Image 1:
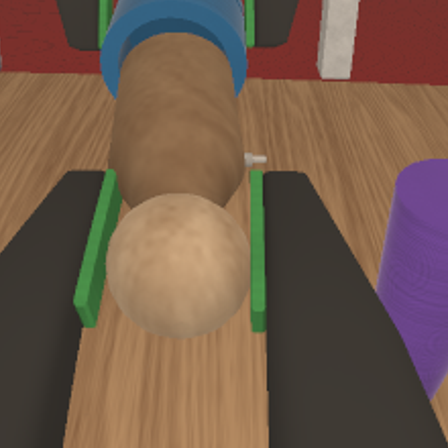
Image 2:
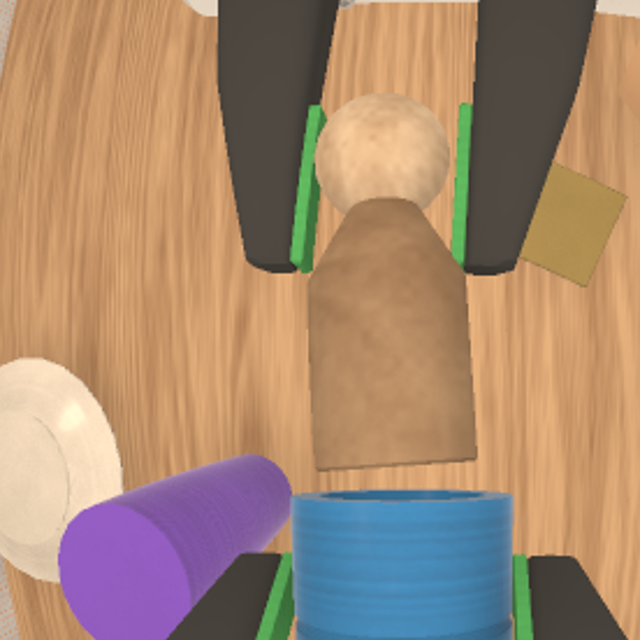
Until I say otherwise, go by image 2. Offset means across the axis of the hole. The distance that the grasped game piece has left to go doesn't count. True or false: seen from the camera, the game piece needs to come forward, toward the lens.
True
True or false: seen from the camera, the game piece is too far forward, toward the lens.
False
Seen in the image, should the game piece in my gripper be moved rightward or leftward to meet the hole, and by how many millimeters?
Rightward, 1 mm
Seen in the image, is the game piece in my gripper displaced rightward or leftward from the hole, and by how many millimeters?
Leftward, 1 mm
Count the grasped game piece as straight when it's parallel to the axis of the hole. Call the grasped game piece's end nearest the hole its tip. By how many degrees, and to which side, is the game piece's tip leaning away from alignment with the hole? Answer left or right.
3.7 degrees, right
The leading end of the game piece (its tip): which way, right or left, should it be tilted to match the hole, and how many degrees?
Left, 3.7°
